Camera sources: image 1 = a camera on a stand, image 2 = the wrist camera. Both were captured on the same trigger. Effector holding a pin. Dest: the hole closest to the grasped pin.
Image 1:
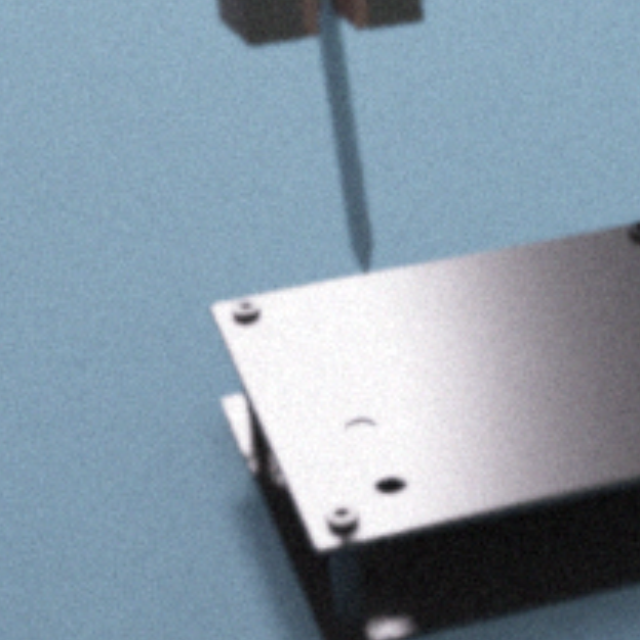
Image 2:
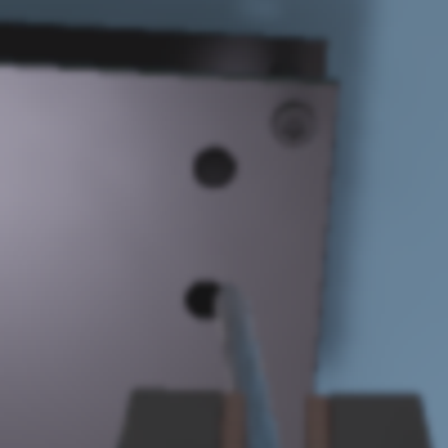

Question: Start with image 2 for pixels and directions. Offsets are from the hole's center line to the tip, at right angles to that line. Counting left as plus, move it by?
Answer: 0.9 mm
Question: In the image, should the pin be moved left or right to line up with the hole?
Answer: Left
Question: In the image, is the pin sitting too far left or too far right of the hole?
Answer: Right
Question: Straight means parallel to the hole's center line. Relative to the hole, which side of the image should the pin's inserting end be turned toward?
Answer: Right
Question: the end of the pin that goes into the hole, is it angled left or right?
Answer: left
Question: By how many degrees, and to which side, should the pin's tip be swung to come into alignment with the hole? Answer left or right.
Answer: 3 degrees, right
